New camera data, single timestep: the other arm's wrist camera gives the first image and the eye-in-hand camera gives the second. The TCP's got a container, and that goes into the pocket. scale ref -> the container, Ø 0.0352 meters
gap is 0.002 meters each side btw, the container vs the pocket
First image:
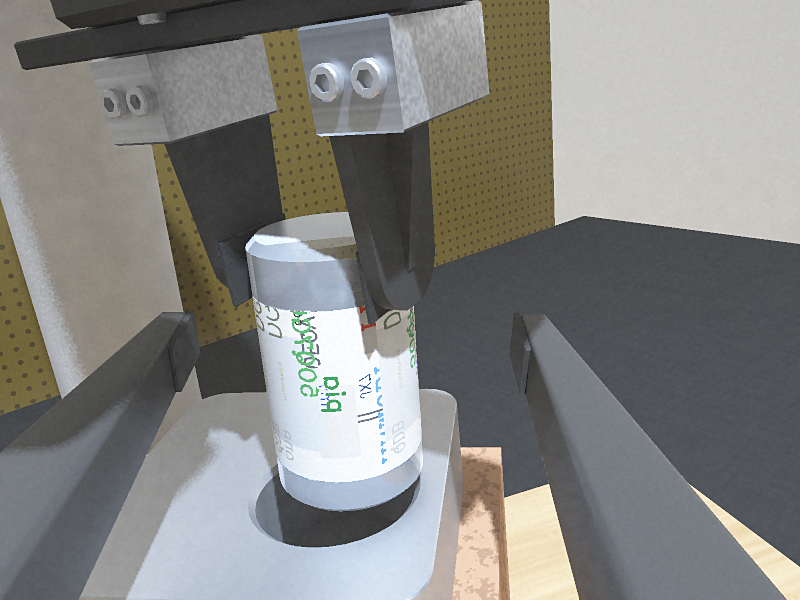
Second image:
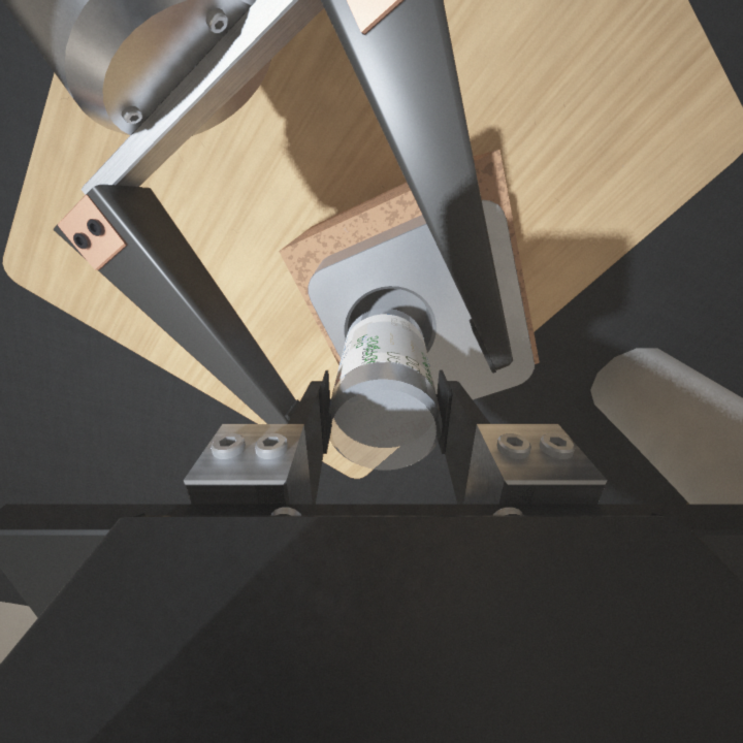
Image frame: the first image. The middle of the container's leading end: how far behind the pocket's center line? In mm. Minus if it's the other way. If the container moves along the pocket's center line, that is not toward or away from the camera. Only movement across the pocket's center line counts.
1.9
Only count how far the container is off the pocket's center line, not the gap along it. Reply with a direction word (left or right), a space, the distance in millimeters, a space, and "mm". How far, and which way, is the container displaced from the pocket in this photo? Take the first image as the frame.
right 4.9 mm
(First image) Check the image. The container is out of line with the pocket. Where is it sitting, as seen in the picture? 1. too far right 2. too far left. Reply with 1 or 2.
1
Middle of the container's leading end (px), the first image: (352, 470)
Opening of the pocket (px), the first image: (334, 488)
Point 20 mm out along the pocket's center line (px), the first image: (323, 416)
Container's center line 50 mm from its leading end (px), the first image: (332, 278)
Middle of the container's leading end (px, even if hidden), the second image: (384, 343)
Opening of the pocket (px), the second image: (390, 331)
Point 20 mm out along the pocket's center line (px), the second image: (392, 351)
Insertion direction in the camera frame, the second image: [0.00, -0.50, 0.87]
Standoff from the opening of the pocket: 2.8 mm
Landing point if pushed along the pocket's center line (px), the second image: (384, 341)
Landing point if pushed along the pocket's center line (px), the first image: (353, 480)
